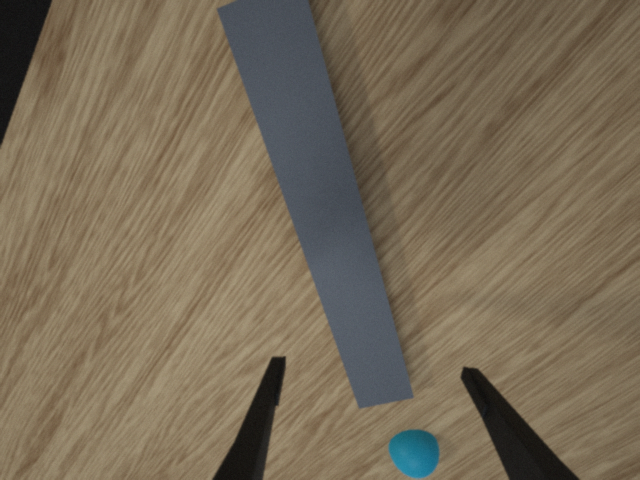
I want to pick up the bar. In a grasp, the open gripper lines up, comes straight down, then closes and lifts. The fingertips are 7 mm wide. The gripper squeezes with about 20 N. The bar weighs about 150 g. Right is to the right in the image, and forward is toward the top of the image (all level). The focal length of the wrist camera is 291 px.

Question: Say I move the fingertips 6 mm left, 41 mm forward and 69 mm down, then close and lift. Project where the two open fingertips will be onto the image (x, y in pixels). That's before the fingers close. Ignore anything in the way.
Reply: (289, 232) and (416, 238)

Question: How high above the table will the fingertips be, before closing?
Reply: 7 mm

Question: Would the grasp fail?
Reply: No

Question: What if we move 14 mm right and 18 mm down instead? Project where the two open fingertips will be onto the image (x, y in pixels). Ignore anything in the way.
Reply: (317, 337) and (474, 345)

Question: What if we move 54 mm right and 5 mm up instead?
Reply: (403, 372) and (588, 383)

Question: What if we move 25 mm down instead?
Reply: (292, 327) and (441, 335)

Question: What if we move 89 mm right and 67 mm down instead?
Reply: (431, 292) and (553, 298)
